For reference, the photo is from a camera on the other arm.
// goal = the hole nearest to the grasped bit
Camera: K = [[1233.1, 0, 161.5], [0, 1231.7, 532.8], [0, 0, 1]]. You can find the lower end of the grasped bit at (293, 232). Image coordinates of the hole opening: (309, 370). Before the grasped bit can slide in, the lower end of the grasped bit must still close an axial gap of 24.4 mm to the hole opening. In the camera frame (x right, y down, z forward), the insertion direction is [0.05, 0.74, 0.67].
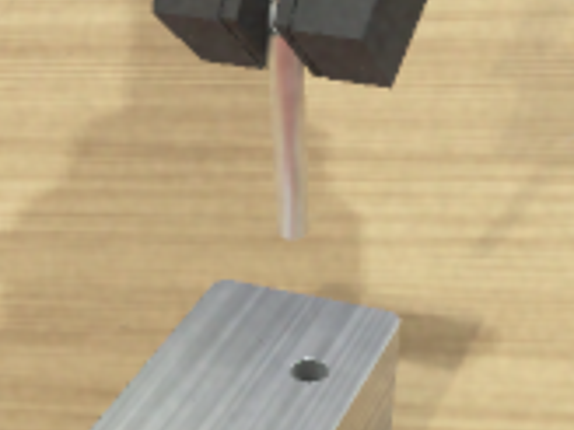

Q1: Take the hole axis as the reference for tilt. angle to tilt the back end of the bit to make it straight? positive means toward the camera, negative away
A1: -5°
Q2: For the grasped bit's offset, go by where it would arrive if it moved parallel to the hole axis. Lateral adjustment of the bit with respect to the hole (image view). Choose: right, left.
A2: Right
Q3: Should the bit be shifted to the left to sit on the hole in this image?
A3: No
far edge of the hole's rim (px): (309, 359)
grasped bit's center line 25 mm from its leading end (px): (286, 75)
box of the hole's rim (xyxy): [289, 359, 328, 381]
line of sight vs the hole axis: 56°
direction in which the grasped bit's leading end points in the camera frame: [0.11, 0.68, 0.72]
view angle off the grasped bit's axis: 57°
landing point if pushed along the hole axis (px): (290, 366)
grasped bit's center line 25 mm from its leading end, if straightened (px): (296, 68)
